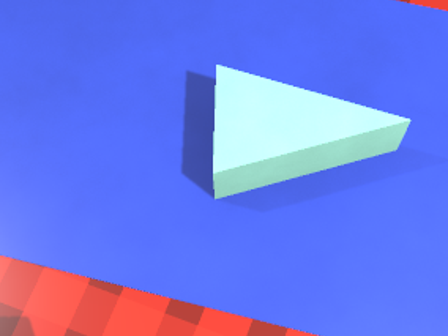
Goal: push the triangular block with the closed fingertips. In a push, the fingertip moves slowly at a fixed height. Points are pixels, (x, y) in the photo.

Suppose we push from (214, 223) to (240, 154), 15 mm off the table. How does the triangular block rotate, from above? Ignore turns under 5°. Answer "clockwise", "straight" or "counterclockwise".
clockwise

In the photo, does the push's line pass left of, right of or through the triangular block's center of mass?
Left of it

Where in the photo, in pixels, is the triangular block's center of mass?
(278, 134)

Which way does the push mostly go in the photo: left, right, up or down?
up
